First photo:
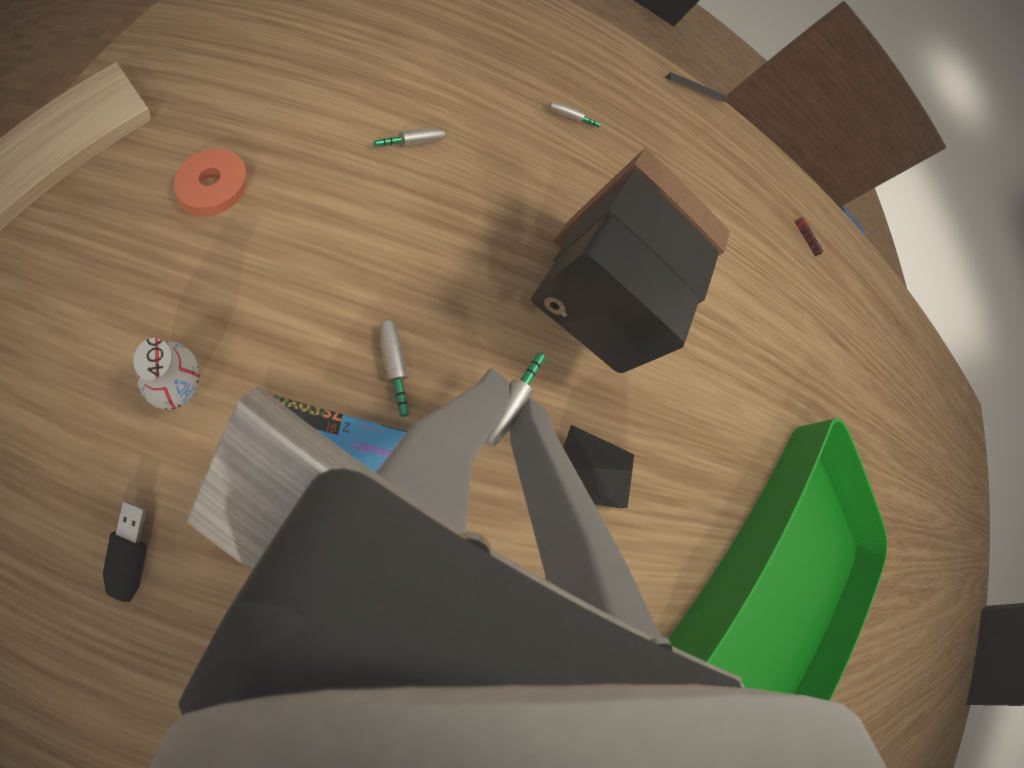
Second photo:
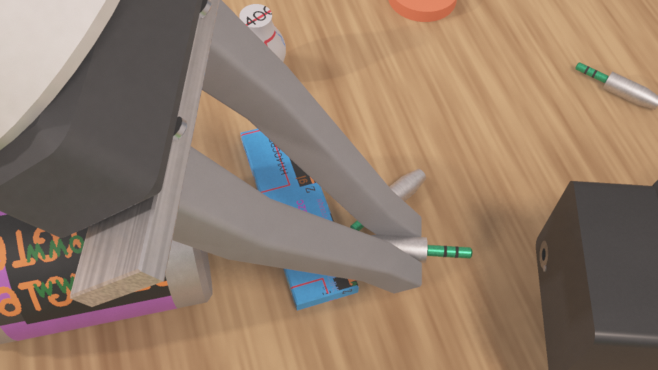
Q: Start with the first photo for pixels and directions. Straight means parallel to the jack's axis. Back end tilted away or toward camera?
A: away
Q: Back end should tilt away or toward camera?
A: toward
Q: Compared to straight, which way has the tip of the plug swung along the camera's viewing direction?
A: Toward the camera
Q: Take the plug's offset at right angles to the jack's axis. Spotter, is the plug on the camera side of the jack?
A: Yes
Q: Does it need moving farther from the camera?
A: Yes.
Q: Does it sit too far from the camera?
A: No.
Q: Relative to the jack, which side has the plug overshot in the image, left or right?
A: Right
